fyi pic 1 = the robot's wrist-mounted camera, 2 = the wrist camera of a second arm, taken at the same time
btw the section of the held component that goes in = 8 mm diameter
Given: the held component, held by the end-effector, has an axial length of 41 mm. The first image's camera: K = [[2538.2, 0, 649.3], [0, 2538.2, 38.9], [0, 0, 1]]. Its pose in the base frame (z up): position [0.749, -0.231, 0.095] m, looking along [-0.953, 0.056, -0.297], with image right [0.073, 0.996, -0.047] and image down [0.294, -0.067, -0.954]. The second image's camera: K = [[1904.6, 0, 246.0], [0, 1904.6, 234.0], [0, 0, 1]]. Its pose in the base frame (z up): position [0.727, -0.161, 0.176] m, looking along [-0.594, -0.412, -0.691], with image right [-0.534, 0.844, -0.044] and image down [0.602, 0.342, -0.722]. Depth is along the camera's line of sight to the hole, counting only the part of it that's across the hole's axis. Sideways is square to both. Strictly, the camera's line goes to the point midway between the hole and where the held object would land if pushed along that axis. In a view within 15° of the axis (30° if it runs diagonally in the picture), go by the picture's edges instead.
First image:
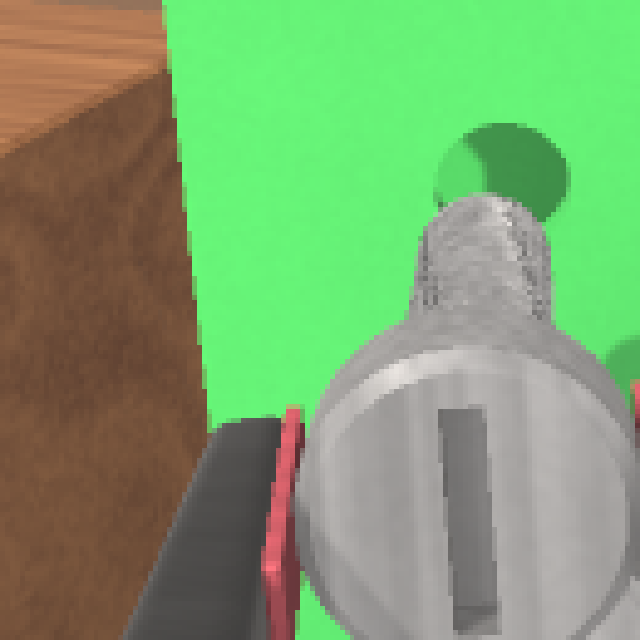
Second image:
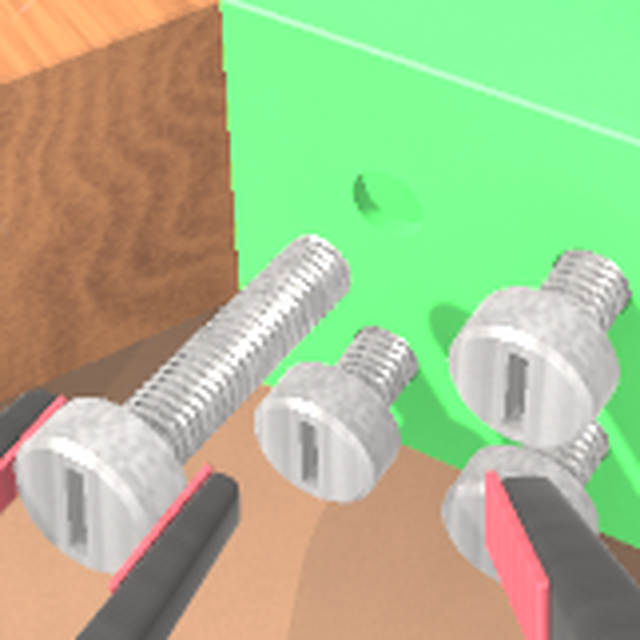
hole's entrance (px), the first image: (503, 187)
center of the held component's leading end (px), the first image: (484, 256)
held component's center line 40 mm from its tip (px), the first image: (470, 518)
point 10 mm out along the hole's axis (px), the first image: (506, 246)
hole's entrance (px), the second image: (387, 204)
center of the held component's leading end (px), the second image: (320, 266)
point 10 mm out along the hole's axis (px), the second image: (339, 262)
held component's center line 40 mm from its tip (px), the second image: (80, 508)
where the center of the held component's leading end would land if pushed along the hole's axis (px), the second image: (376, 199)
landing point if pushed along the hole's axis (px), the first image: (482, 188)

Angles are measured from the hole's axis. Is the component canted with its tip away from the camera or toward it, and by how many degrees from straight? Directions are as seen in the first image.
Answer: Tip away from the camera, 6°

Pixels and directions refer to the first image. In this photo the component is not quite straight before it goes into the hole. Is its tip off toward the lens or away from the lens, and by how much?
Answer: Away from the lens, 6°

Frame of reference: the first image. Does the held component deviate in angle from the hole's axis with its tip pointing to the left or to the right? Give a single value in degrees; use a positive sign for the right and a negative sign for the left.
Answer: 1

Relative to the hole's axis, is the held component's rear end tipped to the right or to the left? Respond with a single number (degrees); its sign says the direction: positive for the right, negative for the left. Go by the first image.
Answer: -1

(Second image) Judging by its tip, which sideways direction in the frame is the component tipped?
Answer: Right

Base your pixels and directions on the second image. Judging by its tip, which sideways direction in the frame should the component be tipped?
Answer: Left

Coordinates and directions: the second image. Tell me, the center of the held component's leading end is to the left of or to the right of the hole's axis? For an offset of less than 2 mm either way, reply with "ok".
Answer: ok

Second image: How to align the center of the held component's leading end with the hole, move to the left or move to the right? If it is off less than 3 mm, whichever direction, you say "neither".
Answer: neither

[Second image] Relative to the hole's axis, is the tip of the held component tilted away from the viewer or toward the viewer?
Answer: away

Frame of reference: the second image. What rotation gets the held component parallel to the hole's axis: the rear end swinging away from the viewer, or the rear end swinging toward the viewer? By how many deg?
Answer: away, 5 degrees
